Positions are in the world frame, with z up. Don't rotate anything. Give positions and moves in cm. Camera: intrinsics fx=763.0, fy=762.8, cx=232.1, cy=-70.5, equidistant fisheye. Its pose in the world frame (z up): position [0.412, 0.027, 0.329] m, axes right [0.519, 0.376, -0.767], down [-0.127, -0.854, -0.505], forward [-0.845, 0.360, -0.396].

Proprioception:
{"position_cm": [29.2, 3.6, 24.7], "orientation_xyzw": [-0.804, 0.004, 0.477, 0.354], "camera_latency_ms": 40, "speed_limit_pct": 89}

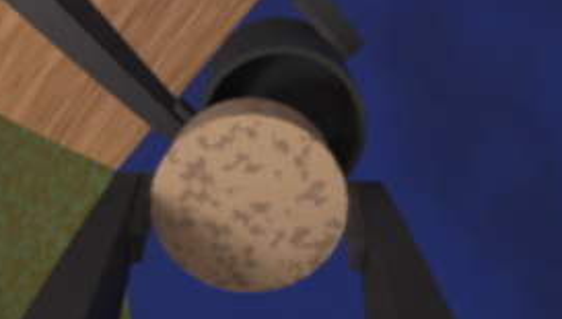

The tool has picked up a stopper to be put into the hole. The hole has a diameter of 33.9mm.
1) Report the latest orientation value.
[-0.804, 0.004, 0.477, 0.354]
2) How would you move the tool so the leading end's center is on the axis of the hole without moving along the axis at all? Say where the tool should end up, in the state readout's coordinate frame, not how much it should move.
[29.6, 4.3, 24.5]
